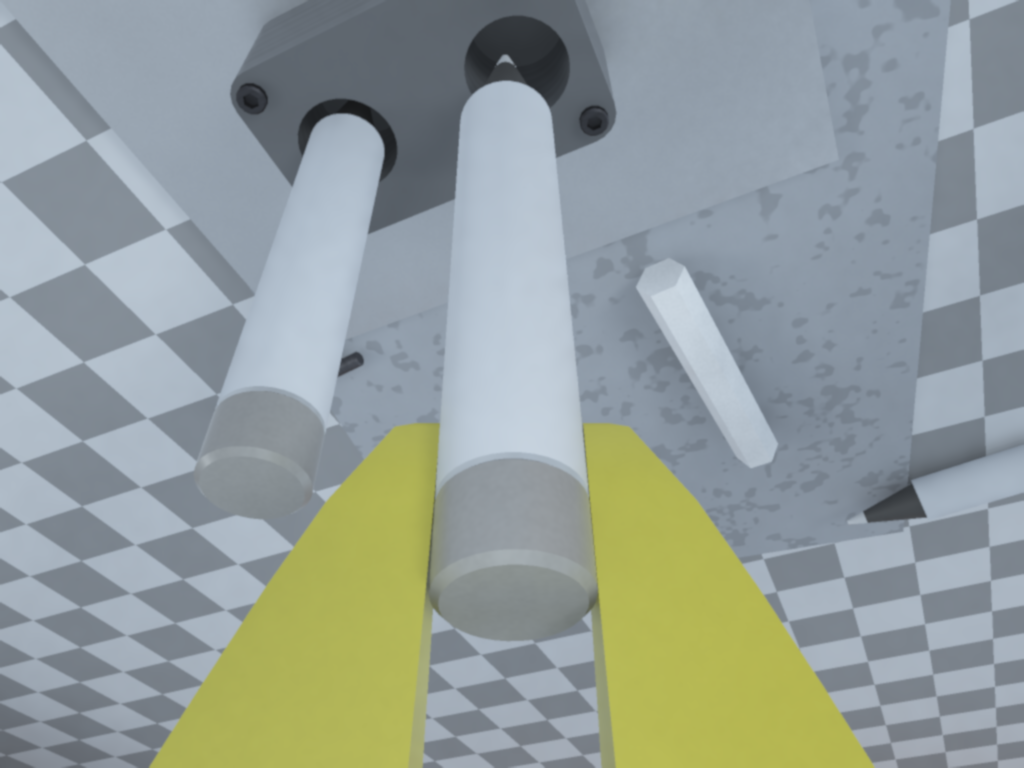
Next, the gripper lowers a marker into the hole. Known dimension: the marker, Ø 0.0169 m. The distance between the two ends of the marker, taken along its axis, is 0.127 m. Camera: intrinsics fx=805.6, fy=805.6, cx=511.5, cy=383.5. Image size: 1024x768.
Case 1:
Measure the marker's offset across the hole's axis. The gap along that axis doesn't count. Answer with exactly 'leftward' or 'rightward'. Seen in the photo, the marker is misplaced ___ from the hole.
leftward

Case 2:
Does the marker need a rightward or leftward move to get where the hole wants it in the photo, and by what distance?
Rightward, 2.5 mm

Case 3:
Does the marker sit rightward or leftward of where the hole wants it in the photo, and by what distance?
Leftward, 2.5 mm

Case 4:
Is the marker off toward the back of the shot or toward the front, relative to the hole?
Toward the front

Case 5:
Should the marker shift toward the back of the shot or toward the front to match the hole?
Toward the back
